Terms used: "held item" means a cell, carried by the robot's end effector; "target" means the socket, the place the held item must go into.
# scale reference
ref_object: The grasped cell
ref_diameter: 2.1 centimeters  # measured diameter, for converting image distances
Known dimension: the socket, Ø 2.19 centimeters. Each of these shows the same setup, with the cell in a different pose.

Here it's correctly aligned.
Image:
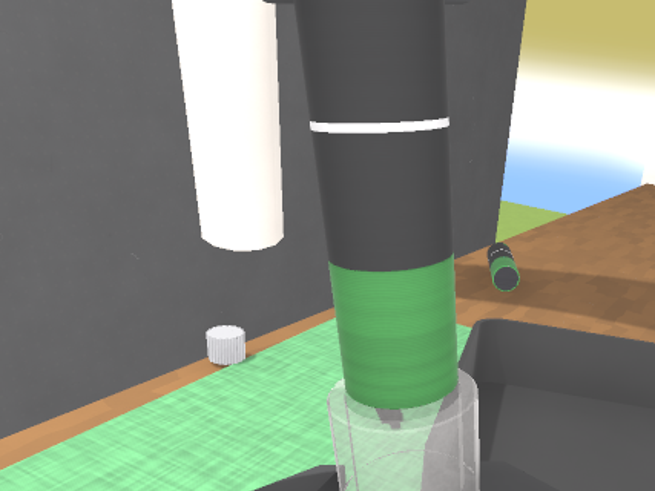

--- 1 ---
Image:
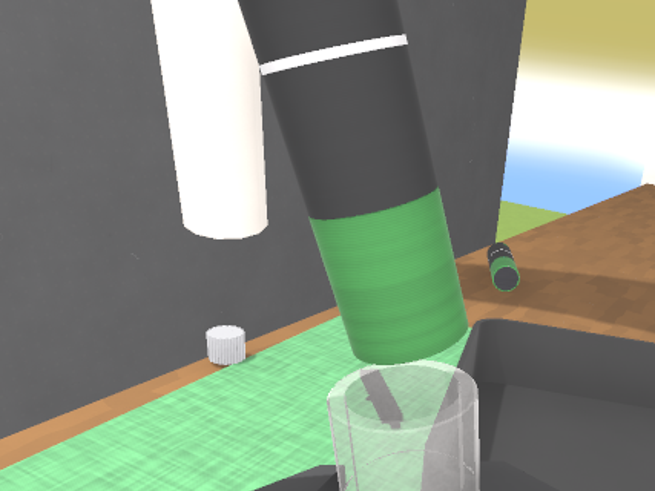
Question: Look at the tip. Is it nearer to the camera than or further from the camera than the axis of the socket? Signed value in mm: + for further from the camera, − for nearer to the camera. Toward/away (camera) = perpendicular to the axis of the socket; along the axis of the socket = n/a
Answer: -2

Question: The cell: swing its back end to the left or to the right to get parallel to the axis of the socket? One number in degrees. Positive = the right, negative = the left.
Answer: 10.0
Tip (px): (411, 337)

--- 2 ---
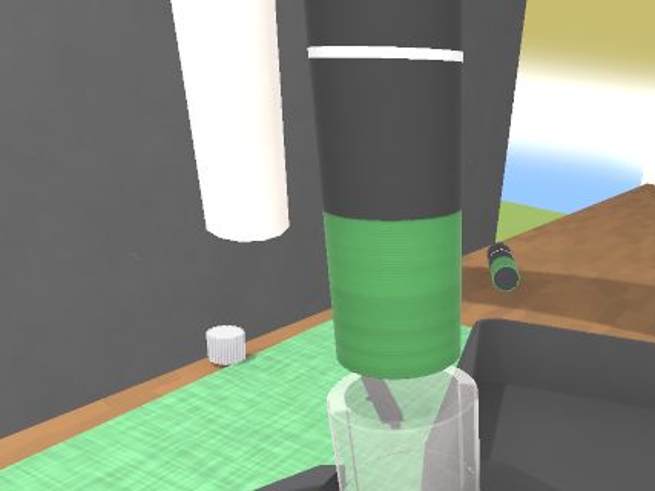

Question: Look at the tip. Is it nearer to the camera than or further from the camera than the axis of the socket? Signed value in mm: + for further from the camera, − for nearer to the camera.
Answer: -6

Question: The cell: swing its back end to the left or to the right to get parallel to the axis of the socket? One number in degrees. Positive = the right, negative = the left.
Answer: -2.2
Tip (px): (399, 353)

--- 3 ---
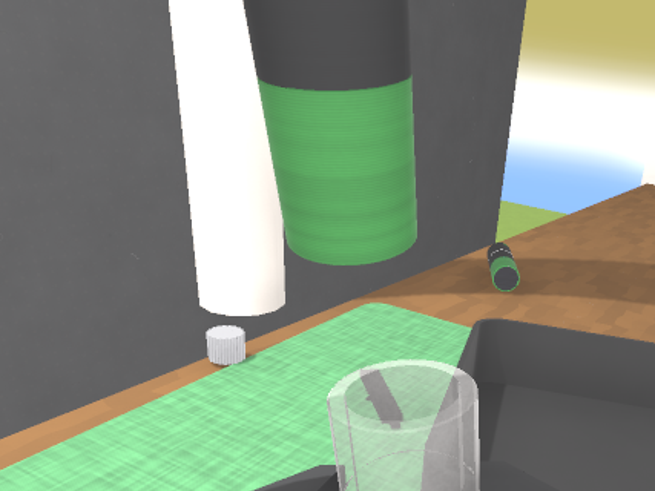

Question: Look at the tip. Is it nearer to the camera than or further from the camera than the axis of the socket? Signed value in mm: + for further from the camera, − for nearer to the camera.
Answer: 0

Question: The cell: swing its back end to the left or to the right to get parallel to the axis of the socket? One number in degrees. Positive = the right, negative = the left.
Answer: -0.6
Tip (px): (353, 236)

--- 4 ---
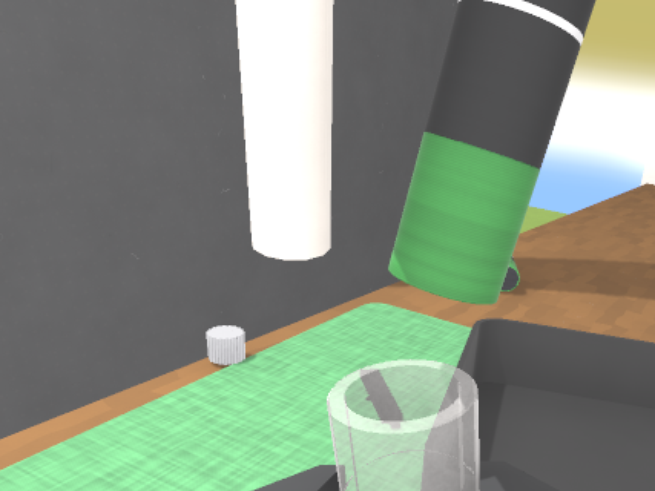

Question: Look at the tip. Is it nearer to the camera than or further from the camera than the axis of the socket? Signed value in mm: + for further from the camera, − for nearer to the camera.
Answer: 6

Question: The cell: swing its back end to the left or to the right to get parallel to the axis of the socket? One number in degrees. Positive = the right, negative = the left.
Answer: -19.0
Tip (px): (443, 285)

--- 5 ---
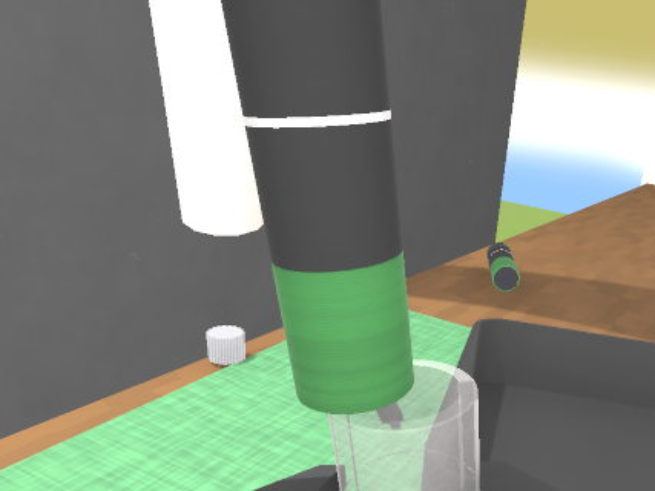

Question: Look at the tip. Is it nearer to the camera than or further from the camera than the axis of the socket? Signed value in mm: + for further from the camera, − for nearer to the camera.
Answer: -2

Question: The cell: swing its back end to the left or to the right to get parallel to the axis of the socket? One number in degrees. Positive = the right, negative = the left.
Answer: 0.7
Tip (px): (356, 385)

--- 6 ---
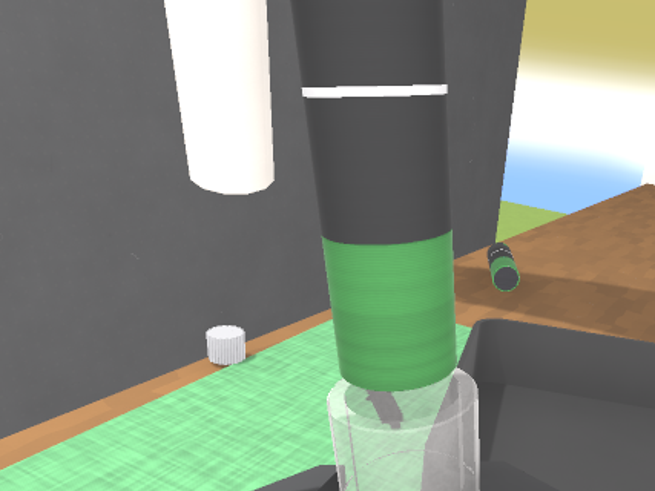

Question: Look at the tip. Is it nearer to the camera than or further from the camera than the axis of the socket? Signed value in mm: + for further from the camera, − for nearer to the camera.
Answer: -2

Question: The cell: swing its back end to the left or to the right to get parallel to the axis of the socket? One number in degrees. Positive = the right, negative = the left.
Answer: -0.1
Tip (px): (398, 365)

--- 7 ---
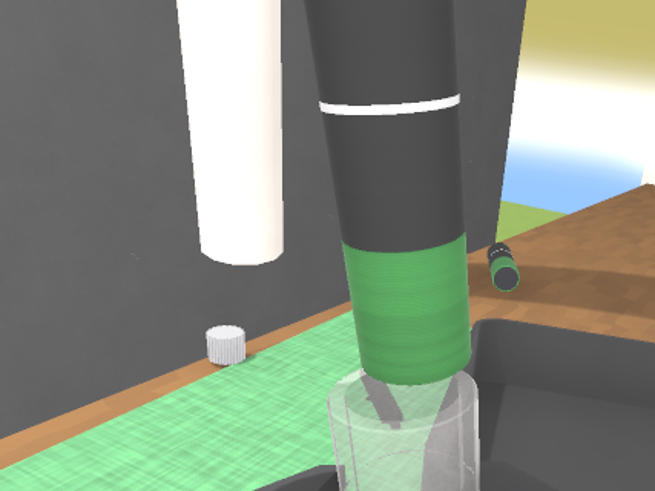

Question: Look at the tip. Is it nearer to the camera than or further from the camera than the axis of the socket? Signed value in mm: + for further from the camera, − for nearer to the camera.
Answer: 4

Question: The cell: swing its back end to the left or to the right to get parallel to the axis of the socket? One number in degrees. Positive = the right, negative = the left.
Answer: 1.7
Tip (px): (416, 357)
